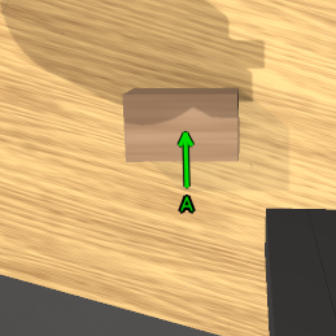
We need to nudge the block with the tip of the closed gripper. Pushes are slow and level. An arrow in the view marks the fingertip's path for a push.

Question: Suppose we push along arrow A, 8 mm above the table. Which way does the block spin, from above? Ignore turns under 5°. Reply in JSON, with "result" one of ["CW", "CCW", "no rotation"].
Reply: {"result": "no rotation"}
